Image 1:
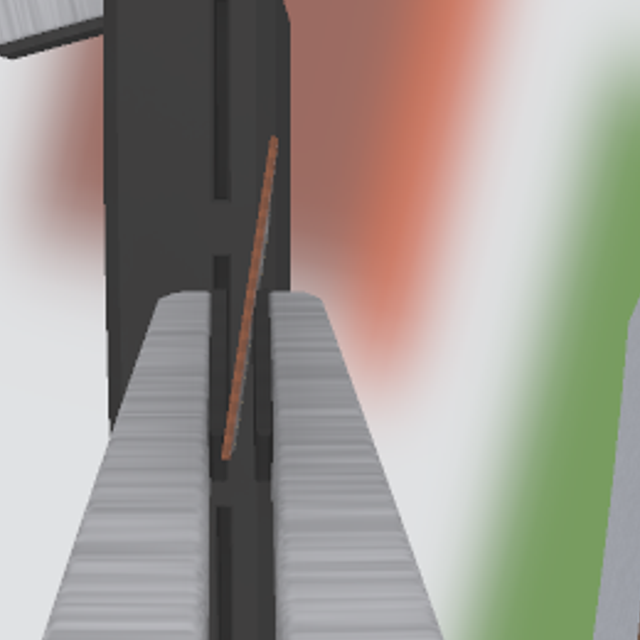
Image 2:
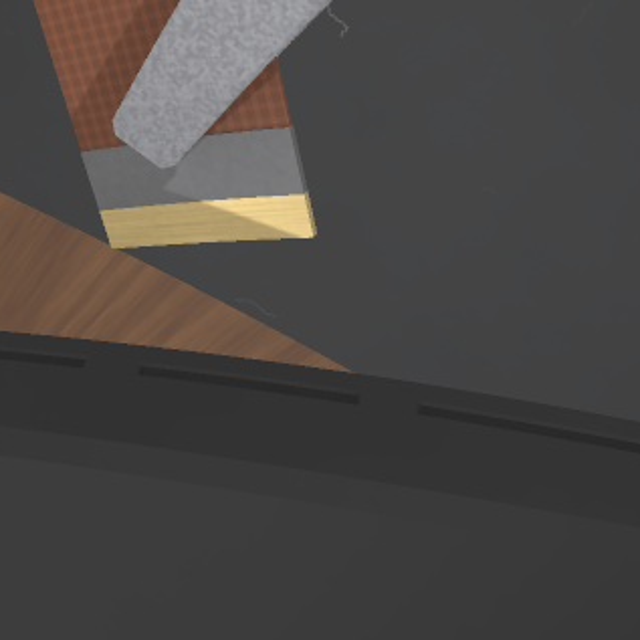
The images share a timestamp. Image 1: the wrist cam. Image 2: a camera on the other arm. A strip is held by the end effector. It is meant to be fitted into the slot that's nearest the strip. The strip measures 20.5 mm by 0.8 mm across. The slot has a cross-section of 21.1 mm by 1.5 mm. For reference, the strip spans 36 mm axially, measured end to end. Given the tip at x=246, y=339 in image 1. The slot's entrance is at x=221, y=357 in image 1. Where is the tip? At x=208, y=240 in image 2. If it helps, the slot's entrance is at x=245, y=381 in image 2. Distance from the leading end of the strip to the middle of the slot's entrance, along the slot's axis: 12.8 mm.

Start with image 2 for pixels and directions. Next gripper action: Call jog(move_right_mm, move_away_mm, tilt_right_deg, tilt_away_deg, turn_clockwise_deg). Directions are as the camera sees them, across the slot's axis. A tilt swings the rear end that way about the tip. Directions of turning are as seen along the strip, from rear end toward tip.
jog(2.8, -4.6, 11, -8, -8)
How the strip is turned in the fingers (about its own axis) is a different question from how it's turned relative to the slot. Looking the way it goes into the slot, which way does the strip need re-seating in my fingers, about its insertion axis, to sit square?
Counterclockwise
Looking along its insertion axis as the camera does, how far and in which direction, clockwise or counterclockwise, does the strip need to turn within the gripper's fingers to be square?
It needs to turn 8.9° counterclockwise in the fingers.
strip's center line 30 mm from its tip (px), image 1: x=249, y=306
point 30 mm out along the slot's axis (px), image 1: x=186, y=421
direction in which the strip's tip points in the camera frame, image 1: [-0.03, 0.01, 1.00]
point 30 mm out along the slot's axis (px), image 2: x=236, y=77
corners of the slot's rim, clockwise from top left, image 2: x=141, y=363, x=358, y=392, x=355, y=402, x=136, y=372
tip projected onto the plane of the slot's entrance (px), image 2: x=215, y=354
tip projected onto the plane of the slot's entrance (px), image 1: x=255, y=319
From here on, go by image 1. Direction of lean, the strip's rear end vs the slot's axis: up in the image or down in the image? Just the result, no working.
up
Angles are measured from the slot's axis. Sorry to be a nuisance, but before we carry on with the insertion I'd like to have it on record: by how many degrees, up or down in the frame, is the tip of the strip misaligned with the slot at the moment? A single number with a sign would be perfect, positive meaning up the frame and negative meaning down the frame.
-13.2°
